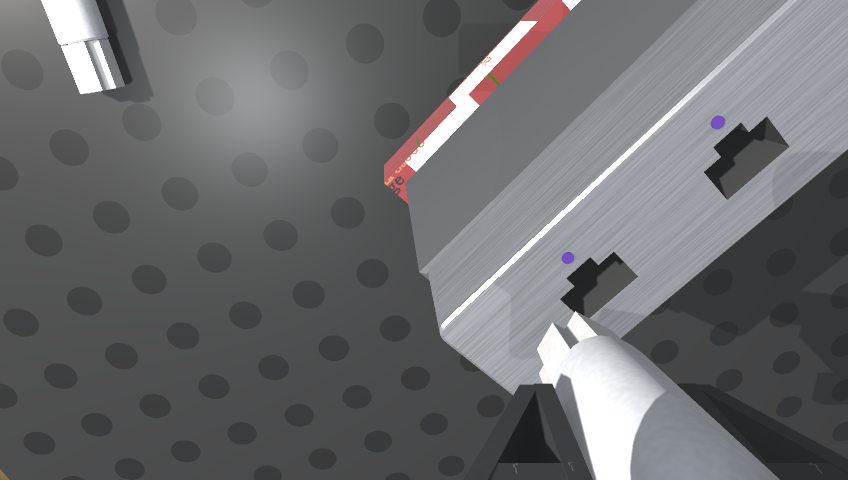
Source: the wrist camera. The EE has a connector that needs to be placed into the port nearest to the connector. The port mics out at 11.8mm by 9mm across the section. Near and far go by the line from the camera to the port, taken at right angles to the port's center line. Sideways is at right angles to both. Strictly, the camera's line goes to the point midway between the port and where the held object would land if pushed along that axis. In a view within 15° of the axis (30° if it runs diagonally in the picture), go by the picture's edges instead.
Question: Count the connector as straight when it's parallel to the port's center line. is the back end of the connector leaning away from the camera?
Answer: no
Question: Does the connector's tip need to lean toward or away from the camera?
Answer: It needs to lean toward the camera.
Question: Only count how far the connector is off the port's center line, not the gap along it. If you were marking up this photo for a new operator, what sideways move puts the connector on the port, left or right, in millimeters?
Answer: Right, 9.1 mm
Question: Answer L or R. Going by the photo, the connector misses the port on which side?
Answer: L
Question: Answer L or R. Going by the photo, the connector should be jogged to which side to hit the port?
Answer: R
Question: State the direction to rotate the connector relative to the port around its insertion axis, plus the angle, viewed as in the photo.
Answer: clockwise, 16°
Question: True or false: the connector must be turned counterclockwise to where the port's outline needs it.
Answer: False
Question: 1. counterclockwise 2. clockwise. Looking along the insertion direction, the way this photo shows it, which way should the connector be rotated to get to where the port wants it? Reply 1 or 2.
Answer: 2
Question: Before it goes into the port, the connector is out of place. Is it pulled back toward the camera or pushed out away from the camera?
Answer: Pushed out
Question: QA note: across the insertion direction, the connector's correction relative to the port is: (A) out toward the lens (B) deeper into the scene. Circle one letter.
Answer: A
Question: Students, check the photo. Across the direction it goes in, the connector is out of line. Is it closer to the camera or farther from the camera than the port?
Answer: Farther
